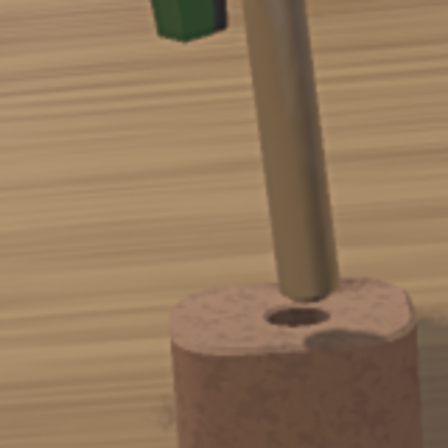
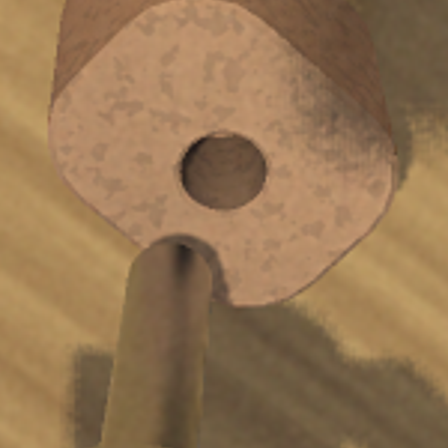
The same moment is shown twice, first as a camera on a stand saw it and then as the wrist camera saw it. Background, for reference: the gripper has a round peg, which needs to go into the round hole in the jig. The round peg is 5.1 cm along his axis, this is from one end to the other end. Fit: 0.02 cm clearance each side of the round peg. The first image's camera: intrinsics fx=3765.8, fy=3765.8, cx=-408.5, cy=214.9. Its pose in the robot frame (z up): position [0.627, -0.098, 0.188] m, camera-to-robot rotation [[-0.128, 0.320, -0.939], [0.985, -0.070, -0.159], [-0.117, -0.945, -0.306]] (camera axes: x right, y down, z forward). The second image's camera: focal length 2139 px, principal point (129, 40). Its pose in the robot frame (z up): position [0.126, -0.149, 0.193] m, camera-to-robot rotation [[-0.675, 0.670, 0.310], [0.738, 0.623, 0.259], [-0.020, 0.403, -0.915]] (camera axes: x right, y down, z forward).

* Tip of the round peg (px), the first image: (310, 295)
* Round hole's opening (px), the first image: (298, 314)
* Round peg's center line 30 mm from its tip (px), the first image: (280, 58)
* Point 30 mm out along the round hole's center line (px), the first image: (284, 80)
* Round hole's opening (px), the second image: (223, 174)
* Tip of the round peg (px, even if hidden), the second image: (170, 274)
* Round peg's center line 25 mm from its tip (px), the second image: (150, 432)
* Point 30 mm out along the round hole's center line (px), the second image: (231, 358)
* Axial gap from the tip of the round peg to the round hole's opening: 0.54 cm
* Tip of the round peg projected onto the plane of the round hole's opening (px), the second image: (170, 243)
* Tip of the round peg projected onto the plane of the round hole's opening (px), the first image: (313, 337)
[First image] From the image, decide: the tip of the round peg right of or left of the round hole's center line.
Right
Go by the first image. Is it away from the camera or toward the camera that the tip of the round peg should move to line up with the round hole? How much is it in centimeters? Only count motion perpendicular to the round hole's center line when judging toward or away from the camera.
Away, 0.82 cm
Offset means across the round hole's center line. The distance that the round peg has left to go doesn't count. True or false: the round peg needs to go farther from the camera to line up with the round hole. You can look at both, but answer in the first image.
True
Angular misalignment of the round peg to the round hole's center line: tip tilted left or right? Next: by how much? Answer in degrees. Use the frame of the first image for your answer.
Right, 3 degrees
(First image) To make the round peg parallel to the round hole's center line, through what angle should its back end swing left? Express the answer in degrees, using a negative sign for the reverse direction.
-3
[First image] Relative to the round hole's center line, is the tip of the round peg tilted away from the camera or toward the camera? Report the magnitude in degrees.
Away, 1 degree
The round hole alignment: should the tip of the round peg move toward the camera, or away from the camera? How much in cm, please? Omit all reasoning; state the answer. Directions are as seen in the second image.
Toward, 0.69 cm
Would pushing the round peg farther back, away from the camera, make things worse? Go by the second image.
Yes
